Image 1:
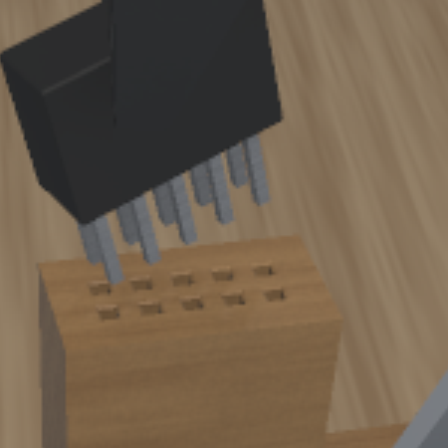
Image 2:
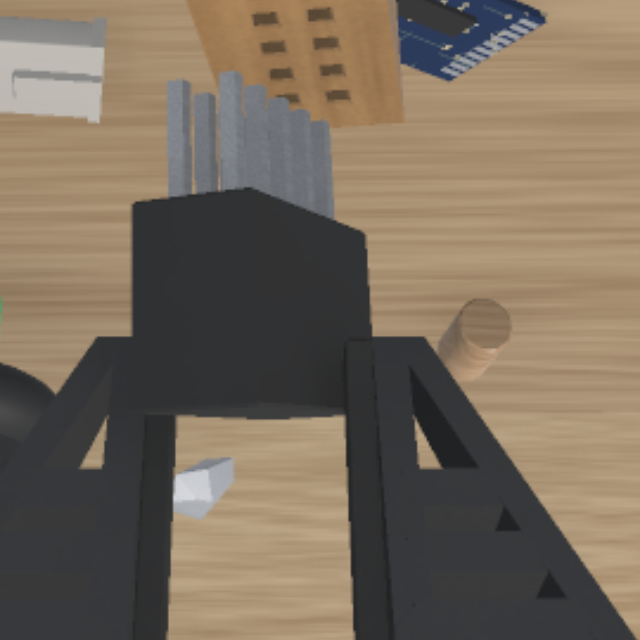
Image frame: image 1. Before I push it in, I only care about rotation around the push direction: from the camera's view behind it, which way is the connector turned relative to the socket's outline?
Counterclockwise

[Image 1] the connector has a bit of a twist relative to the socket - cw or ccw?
ccw

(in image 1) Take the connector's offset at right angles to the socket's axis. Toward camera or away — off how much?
4 mm away from the camera.

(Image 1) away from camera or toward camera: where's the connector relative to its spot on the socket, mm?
away from camera, 4 mm

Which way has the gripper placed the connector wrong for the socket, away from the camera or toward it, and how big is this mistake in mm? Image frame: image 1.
Away from the camera, 4 mm.

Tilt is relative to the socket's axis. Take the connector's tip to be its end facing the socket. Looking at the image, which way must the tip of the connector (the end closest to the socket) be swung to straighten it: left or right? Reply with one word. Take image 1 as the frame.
left

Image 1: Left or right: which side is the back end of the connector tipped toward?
Left

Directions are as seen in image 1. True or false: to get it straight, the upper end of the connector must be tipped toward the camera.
False

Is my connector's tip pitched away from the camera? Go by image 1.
Yes.

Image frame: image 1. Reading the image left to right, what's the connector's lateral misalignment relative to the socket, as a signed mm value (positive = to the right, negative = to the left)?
-1 mm

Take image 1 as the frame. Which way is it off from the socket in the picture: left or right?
Left

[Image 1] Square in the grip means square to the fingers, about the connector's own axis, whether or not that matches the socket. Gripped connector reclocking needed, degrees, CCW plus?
-24.6°

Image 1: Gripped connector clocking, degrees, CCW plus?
+24.6°

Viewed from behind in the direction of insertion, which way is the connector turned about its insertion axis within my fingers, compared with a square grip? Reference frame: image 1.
Anticlockwise
